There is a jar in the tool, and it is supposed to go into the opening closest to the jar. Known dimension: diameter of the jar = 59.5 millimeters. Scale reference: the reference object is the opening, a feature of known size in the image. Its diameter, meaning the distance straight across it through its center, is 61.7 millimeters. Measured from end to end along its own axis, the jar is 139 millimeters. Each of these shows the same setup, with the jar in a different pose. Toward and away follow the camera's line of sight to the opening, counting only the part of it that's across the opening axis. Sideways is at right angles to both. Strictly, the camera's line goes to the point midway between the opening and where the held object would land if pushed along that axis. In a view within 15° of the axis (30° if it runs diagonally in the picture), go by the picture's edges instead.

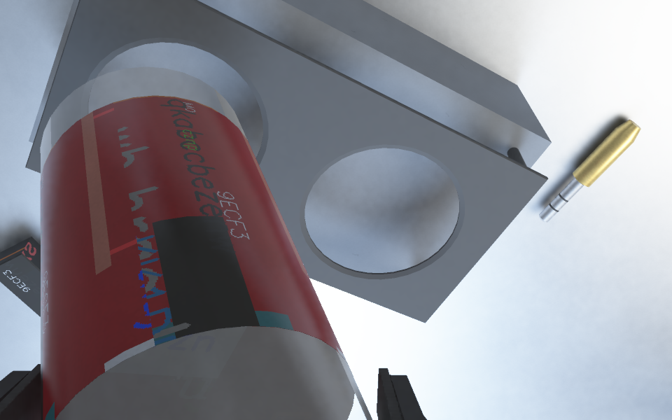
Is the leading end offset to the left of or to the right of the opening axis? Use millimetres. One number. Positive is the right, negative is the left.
-5.4

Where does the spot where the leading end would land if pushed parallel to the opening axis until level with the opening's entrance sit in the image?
[167, 104]

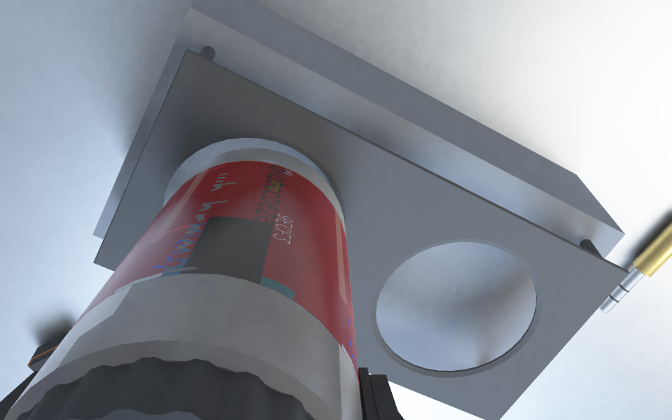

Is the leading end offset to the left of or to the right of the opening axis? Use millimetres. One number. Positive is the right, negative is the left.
2.7

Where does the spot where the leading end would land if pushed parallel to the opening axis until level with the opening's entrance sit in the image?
[259, 221]

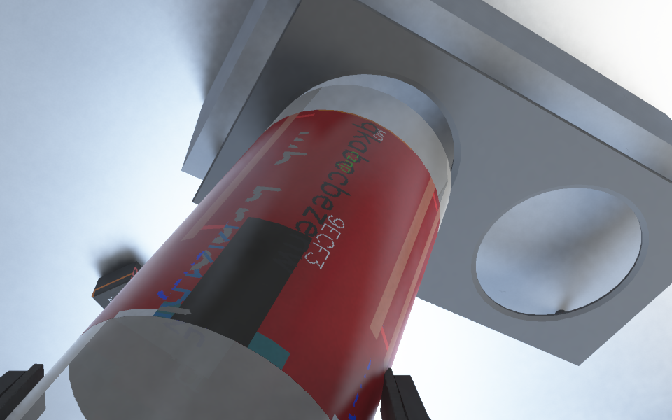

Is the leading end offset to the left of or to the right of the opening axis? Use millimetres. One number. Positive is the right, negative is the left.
-1.4

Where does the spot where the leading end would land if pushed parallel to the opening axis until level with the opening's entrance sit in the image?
[356, 153]

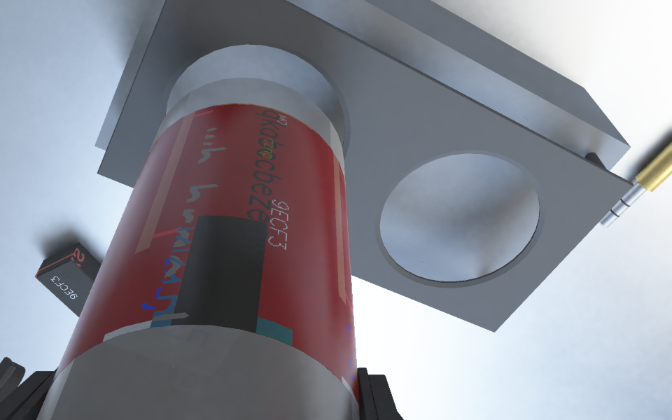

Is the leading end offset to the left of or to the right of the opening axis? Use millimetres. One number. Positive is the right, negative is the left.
0.0

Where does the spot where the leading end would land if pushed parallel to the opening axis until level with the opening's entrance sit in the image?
[255, 131]

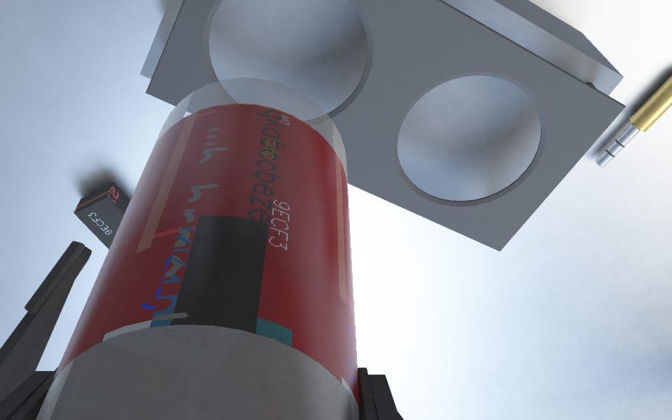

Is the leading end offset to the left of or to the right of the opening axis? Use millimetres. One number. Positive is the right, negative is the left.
-7.3

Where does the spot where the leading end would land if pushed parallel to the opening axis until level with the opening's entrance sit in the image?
[265, 81]

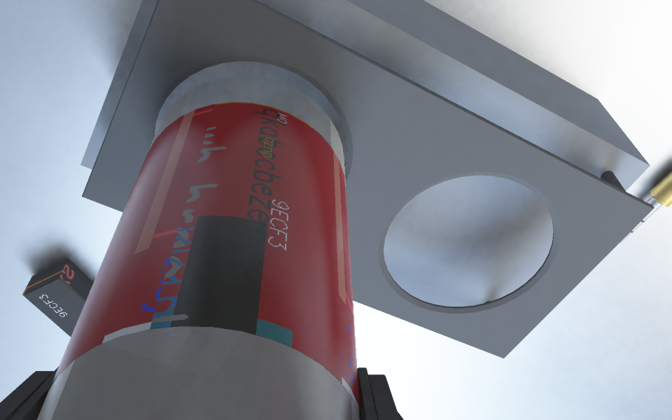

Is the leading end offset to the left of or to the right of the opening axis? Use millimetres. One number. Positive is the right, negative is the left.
0.2

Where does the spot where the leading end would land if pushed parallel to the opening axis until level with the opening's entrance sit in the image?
[251, 155]

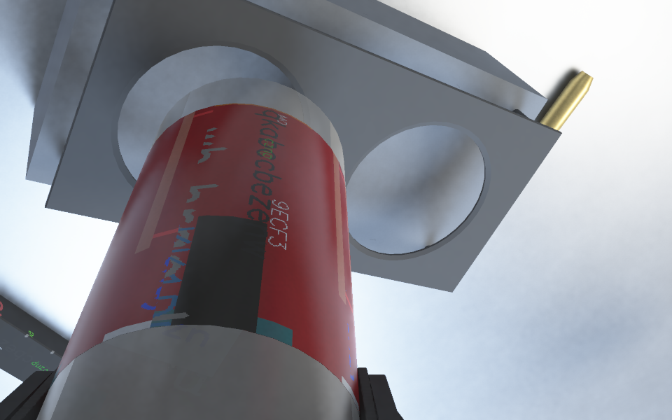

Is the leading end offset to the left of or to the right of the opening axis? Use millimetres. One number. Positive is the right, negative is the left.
7.8

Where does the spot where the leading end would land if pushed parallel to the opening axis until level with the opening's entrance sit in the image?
[241, 137]

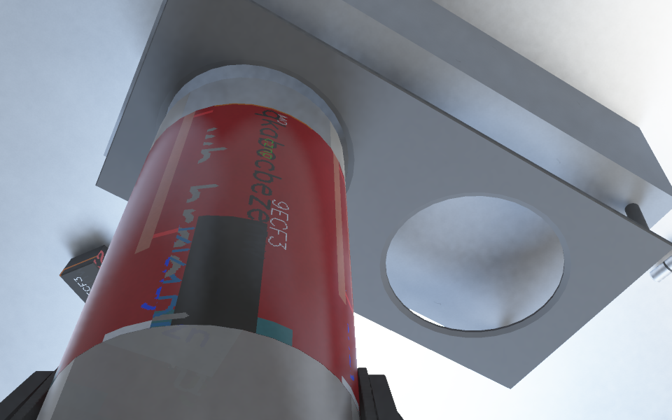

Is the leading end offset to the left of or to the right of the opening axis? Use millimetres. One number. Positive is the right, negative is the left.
-0.1

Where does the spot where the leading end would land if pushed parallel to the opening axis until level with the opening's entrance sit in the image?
[254, 154]
